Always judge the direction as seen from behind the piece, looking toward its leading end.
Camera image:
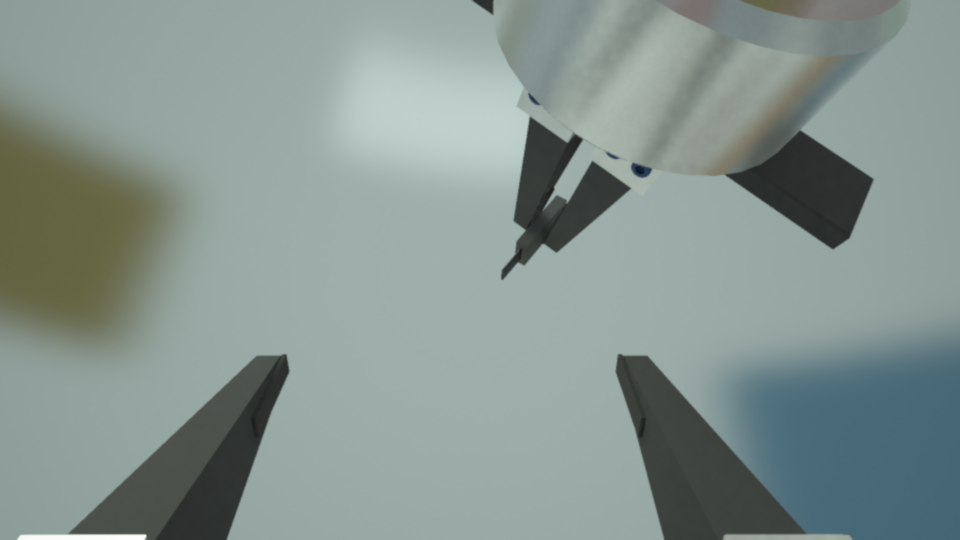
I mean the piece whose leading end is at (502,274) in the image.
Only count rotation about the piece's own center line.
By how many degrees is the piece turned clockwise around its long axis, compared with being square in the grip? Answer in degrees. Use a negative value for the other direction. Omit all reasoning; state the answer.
+14.0

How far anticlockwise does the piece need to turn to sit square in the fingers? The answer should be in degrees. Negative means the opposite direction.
+14.0

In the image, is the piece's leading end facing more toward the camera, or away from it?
toward
